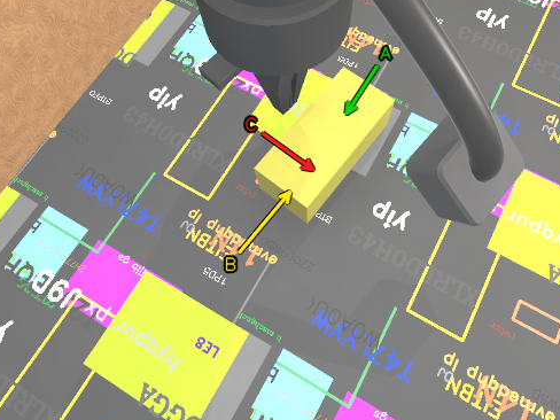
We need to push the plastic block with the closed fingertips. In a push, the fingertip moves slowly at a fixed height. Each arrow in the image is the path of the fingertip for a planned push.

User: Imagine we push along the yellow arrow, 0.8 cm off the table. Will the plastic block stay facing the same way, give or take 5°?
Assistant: Yes.
